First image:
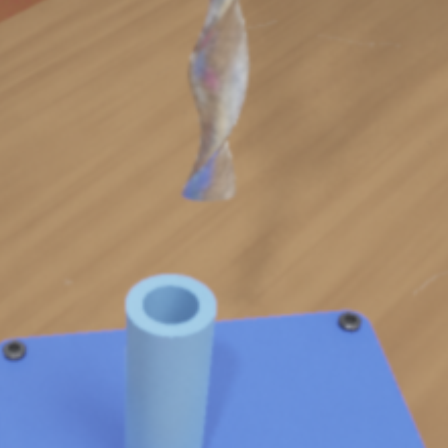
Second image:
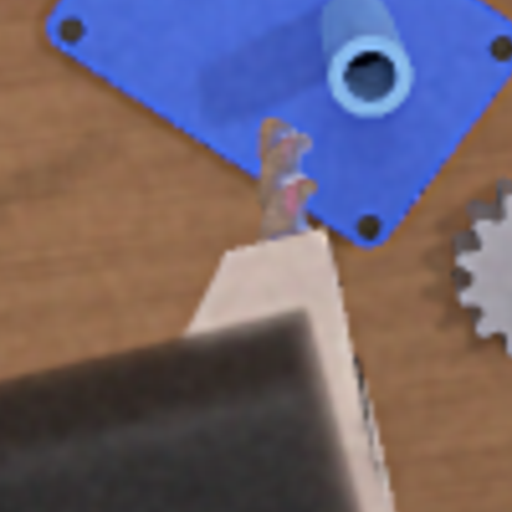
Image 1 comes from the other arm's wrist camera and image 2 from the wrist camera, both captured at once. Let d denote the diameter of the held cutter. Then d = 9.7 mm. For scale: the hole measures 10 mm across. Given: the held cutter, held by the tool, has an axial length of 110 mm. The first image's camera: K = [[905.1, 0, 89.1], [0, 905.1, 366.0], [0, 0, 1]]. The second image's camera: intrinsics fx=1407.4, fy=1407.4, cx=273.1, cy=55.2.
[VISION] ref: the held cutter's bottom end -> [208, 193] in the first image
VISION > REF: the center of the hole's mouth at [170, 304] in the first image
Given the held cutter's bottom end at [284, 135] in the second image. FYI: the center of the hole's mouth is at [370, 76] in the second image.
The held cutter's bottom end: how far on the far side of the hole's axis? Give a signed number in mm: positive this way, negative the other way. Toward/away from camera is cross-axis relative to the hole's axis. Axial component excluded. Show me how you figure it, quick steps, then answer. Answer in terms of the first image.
The first image: leading end at [208, 193], hole at [170, 304]
The second image: leading end at [284, 135], hole at [370, 76]
Let g be the gap along the axis, d the offset away from the first image's camera, and s the offset to the right in the first image
s ≈ 5.2 mm
In the first image it looks 19.8 mm out along the axis: 0.73 g + 0.68 d - 0.02 s = 19.8
In the second image it looks -18.0 mm across the axis (right is positive): -0.89 d - 0.45 s = -18.0
Solving: g = 10.9 mm, d = 17.6 mm
Answer: 17.6
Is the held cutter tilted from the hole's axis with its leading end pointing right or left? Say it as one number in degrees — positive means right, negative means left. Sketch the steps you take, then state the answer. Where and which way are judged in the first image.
Leading end at [208, 193]
30 mm back along its center line: [221, 33]
If it were straight, that would be at [222, 32]
The difference has a component of 0.9 px left
At about 6.6 px/mm, that's 0.9 / 6.6 = 0.1 mm
Its back end leans asin(0.1 / 30) = 0° that way
Answer: 0
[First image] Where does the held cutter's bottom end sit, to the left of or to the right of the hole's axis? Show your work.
Leading end at [208, 193], hole at [170, 304]
Gap along the axis ≈ 10.9 mm
Pushed straight in, it lands at [204, 242]
Its miss has a component of 29.1 px right
Scale that way ≈ 5.6 px/mm
Offset = 29.1 / 5.6 = 5.2 mm
Answer: Right
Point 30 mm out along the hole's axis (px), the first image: [178, 157]
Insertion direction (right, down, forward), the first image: [0.03, 0.68, 0.73]
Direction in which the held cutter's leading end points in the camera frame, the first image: [0.03, 0.68, 0.74]
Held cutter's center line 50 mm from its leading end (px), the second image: [290, 232]
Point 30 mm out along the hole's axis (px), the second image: [383, 121]
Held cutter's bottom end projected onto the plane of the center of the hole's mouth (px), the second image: [283, 118]
